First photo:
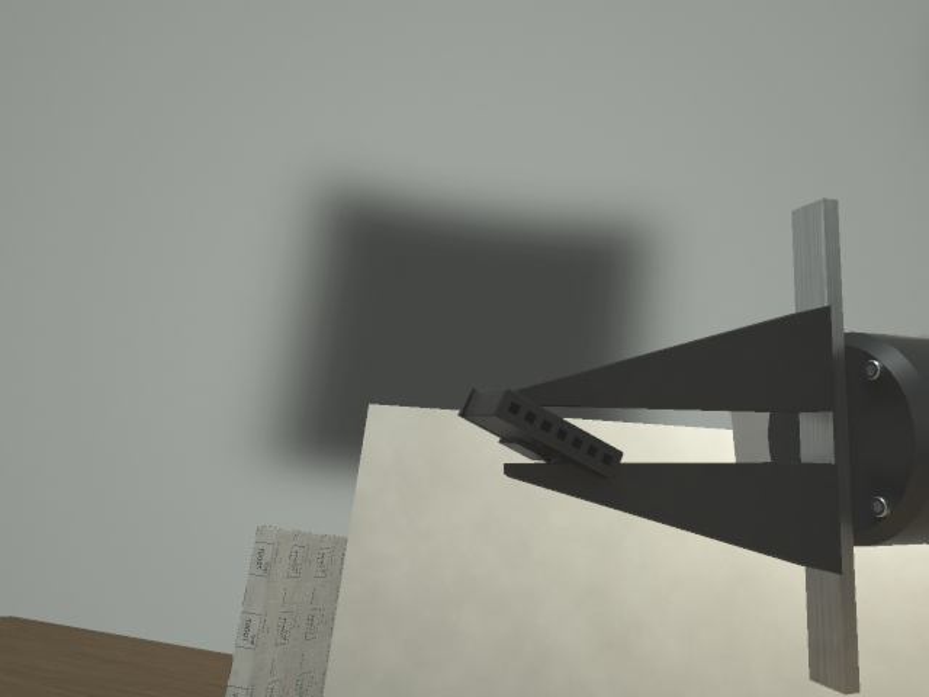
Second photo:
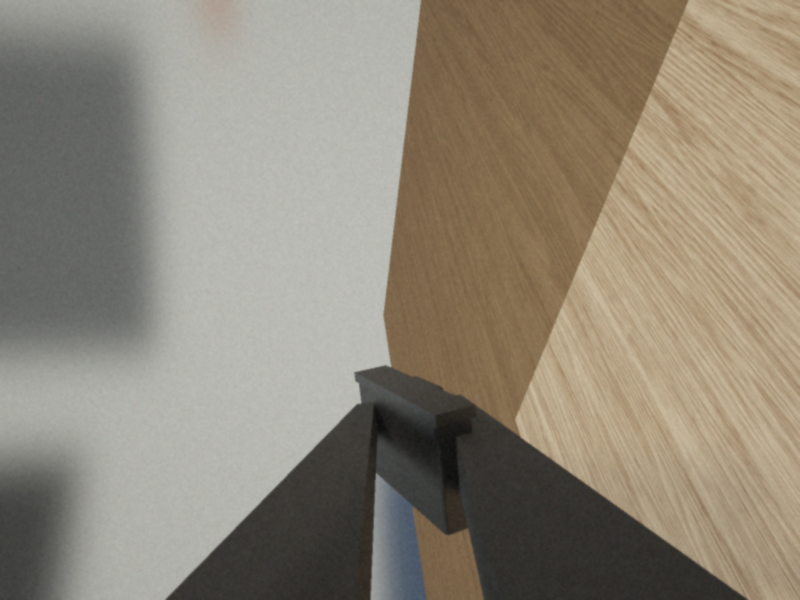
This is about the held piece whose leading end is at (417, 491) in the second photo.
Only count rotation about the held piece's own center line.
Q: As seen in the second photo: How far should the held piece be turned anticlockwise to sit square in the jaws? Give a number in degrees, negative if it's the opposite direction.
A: -25
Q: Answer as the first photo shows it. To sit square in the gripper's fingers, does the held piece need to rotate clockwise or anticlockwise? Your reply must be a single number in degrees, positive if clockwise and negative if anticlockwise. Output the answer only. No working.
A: -25
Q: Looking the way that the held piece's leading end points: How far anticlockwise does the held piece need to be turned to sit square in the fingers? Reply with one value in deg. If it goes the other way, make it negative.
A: -25
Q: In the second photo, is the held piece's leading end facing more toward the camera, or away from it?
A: away
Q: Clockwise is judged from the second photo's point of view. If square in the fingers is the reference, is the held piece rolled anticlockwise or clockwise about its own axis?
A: anticlockwise
